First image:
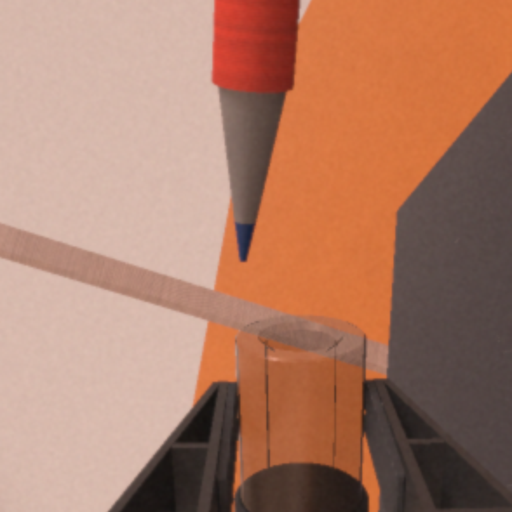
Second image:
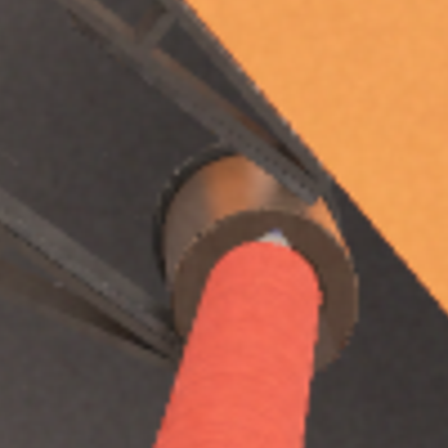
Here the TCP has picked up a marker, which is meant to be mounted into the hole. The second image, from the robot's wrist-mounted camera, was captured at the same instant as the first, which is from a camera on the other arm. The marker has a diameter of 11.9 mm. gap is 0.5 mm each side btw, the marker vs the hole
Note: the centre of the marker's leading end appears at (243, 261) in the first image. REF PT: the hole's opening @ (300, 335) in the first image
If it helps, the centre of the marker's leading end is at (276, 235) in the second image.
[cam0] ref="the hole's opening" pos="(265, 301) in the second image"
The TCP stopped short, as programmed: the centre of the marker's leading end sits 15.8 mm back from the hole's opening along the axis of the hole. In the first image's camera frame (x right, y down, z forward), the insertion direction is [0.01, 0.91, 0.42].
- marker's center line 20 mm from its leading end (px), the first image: (250, 135)
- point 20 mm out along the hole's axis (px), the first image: (300, 224)
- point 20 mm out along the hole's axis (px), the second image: (278, 346)
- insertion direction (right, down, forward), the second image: [-0.03, -0.38, 0.93]
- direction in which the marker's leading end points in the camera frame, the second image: [0.10, -0.38, 0.92]
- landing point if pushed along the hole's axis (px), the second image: (265, 204)
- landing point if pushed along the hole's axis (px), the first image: (246, 351)

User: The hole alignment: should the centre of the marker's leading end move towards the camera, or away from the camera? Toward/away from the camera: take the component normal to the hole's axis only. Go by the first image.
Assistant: away

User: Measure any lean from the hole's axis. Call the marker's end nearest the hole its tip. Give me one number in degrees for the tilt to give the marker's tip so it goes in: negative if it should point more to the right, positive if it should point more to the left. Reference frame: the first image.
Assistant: -5°

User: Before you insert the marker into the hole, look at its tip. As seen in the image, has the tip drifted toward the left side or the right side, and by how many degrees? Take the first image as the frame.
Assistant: The left side, 5 degrees

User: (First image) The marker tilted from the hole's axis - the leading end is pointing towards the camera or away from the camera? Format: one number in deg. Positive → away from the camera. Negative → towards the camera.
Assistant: 6

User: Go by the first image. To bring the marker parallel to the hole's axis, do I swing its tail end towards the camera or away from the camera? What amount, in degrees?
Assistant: 6 degrees away

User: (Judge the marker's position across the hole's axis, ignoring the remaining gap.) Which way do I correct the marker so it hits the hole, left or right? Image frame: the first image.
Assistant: right

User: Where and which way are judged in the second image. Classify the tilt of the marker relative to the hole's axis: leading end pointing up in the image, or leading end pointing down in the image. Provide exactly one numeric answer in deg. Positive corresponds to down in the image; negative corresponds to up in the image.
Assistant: 0

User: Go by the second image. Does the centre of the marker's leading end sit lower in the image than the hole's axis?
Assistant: no

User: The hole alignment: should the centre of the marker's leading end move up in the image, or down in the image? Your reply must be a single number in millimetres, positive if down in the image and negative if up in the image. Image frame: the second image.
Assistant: 12.1
